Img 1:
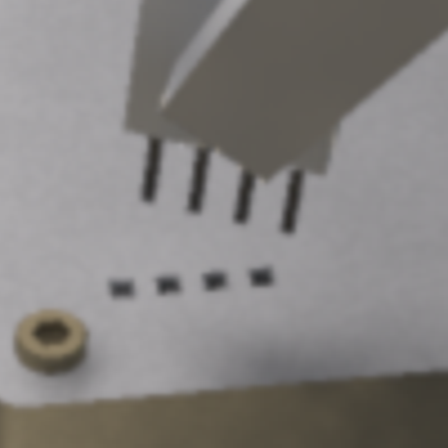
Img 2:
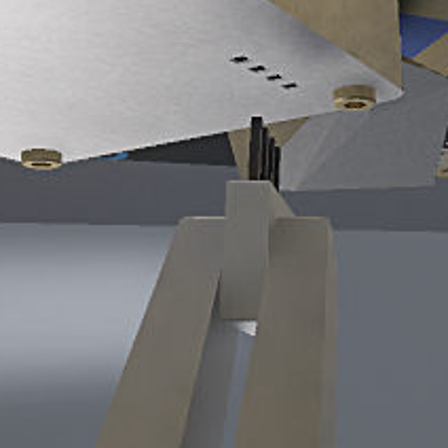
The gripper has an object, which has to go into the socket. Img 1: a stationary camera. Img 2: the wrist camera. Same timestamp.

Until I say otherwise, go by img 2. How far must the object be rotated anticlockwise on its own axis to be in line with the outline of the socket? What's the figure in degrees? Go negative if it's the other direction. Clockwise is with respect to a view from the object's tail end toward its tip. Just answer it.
21

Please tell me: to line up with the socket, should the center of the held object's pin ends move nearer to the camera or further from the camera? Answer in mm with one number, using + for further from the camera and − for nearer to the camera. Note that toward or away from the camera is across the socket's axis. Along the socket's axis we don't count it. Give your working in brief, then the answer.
Img 2: tip at [266, 133], socket at [267, 74]
Img 1: tip at [218, 214], socket at [192, 282]
Let g be the gap along the axis, d the offset away from img 2's camera, and s the offset to the right in img 2
s ≈ -0.2 mm
In img 2 it looks 6.6 mm out along the axis: 0.94 g + 0.34 d = 6.6
In img 1 it looks 1.5 mm across the axis (right is positive): -0.93 d - 0.36 s = 1.5
Solving: g = 7.6 mm, d = -1.5 mm
Answer: 1.5

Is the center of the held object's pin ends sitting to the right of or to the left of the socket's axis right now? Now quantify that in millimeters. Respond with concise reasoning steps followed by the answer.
Tip at [266, 133], socket at [267, 74]
Gap along the axis ≈ 7.6 mm
Pushed straight in, it lands at [264, 69]
Its miss has a component of 2.2 px to the left
Scale that way ≈ 8.9 px/mm
Offset = 2.2 / 8.9 = 0.2 mm
Answer: 0.2 mm left

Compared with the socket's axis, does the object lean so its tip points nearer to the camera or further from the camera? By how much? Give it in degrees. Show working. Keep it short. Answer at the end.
Tip at [266, 133]
10 mm back along its center line: [262, 221]
If it were straight, that would be at [269, 222]
The difference has a component of 0.7 px nearer to the camera
At about 1.63 px/mm, that's 0.7 / 1.63 = 0.4 mm
Its tail end leans asin(0.4 / 10) = 2° that way, so its tip points further from the camera
Answer: 2° further
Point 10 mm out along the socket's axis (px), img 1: [198, 185]
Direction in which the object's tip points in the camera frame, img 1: [-0.04, 0.63, 0.78]
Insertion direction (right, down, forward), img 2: [-0.07, -0.98, 0.17]
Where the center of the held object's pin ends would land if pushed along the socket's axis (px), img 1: [213, 287]

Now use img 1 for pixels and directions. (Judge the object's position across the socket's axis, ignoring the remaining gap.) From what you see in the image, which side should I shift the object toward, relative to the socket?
The left

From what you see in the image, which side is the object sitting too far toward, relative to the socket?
The right
